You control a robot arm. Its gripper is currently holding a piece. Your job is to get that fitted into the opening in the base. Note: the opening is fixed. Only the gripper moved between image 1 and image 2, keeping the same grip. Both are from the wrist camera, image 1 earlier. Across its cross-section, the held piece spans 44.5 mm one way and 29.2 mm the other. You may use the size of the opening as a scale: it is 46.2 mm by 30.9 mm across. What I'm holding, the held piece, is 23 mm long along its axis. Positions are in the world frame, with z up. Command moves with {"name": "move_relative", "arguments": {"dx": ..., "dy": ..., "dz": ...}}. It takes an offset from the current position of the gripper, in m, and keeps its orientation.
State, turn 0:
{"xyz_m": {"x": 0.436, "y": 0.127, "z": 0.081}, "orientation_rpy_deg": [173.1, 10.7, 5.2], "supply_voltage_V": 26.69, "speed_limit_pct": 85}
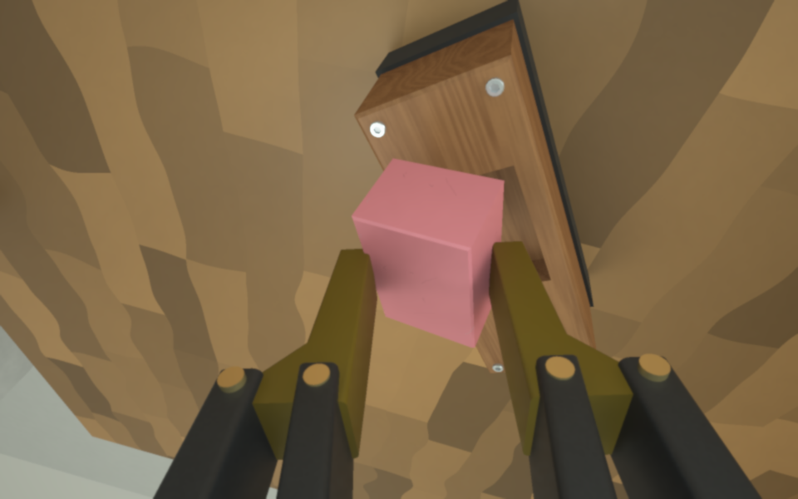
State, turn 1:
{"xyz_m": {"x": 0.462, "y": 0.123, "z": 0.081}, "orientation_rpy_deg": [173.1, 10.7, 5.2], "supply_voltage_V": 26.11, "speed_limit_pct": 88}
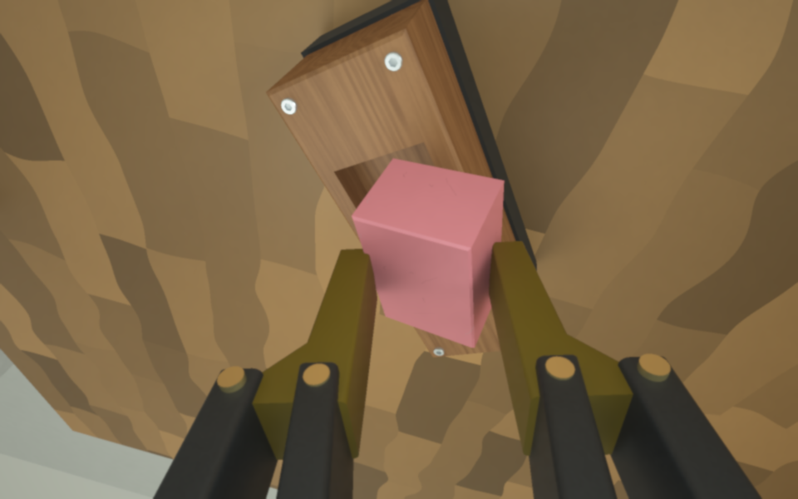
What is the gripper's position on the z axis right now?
0.081 m
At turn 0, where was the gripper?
{"x": 0.436, "y": 0.127, "z": 0.081}
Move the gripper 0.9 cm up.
{"name": "move_relative", "arguments": {"dx": 0.000, "dy": 0.000, "dz": 0.009}}
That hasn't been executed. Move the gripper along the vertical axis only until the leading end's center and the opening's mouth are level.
{"name": "move_relative", "arguments": {"dx": 0.000, "dy": 0.000, "dz": -0.013}}
